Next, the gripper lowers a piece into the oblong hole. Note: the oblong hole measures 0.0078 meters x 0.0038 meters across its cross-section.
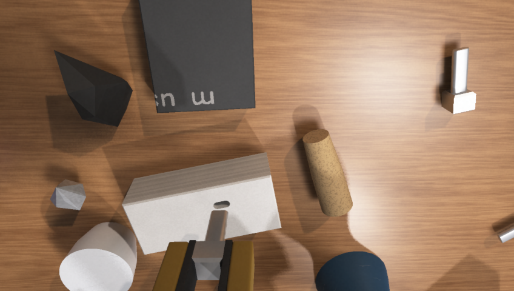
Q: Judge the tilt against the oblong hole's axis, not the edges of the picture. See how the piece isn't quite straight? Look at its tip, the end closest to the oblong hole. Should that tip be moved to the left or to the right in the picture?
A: Left
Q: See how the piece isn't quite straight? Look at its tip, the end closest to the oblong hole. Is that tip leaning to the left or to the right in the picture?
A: Right
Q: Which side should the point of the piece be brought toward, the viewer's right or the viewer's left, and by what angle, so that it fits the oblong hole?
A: The viewer's left, 5°
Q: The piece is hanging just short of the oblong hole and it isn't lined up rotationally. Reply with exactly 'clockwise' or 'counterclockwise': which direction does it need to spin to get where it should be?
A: counterclockwise
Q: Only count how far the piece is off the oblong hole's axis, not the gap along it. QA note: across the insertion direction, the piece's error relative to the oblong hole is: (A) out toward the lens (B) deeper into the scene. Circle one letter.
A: A
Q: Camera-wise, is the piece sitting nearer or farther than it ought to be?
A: nearer
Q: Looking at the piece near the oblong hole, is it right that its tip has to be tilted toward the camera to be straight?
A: No
